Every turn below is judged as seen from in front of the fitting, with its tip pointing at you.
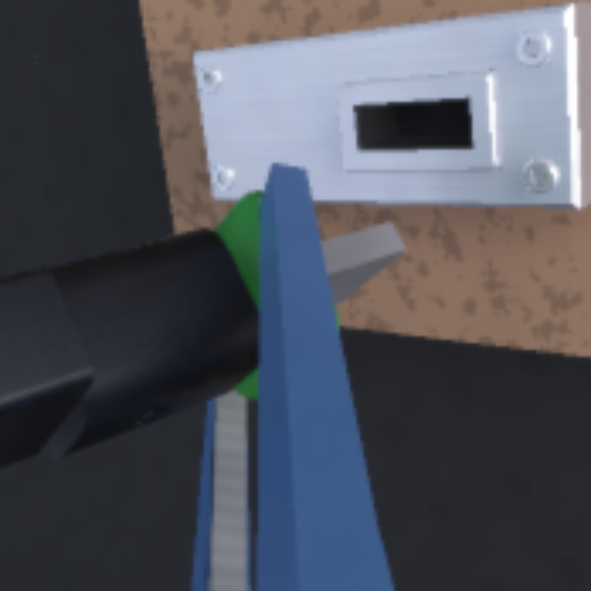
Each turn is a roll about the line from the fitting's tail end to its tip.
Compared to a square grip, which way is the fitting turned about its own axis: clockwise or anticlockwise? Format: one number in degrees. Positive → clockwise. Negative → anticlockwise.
-22.1

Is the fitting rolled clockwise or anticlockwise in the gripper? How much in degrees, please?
22.1° anticlockwise
